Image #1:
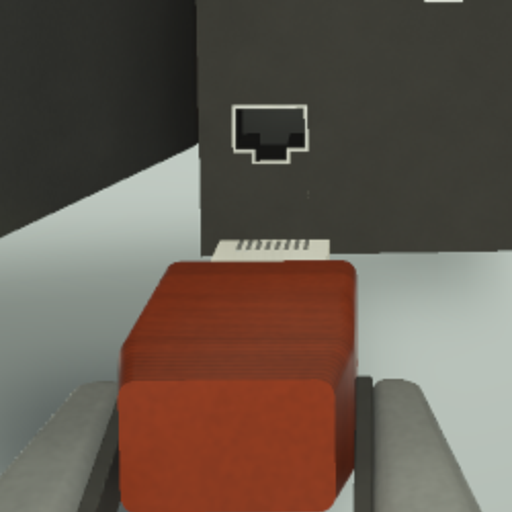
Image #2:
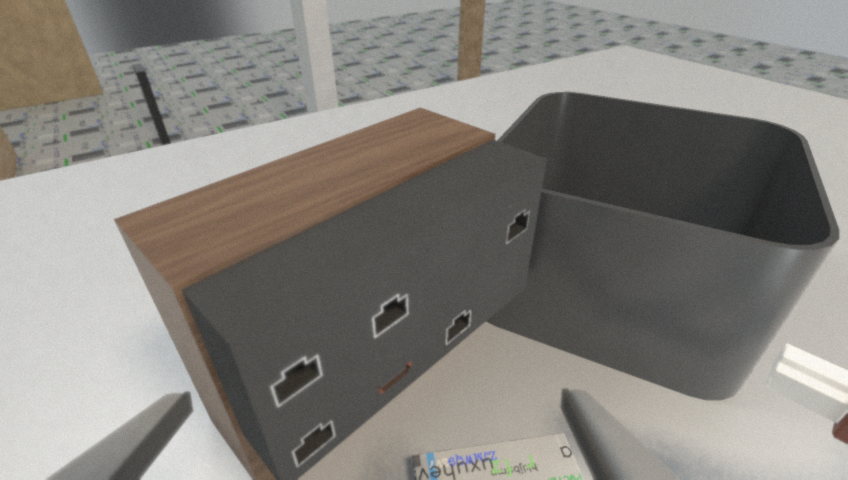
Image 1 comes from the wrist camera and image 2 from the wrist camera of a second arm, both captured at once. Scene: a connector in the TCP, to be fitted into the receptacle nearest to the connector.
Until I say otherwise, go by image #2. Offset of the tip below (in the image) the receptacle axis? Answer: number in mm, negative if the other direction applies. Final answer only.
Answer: +3.3
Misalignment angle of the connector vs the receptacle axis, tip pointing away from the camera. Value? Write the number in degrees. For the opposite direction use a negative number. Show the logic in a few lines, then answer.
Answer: Tip at (775, 364)
10 mm back along its center line: (822, 387)
If it were straight, that would be at (822, 387)
The difference has a component of 0.2 px away from the camera
At about 0.74 px/mm, that's 0.2 / 0.74 = 0.3 mm
Its back end leans asin(0.3 / 10) = 2° that way, so its tip points toward the camera
So: -2
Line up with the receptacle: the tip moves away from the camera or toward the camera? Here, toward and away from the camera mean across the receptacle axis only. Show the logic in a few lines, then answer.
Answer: Tip at (775, 364), receptacle at (518, 227)
Gap along the axis ≈ 83.1 mm
Pushed straight in, it lands at (509, 233)
Its miss has a component of 4.9 px toward the camera
Scale that way ≈ 1.21 px/mm
Offset = 4.9 / 1.21 = 4.0 mm
So: Away
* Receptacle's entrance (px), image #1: (270, 128)
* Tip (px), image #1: (275, 269)
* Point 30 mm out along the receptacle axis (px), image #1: (259, 164)
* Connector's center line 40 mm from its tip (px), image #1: (229, 438)
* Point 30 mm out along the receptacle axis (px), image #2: (593, 263)
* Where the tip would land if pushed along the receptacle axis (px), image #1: (299, 128)
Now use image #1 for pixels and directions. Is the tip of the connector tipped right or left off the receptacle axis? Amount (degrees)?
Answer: Right, 2°
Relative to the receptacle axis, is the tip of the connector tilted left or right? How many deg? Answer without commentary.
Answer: Right, 2°
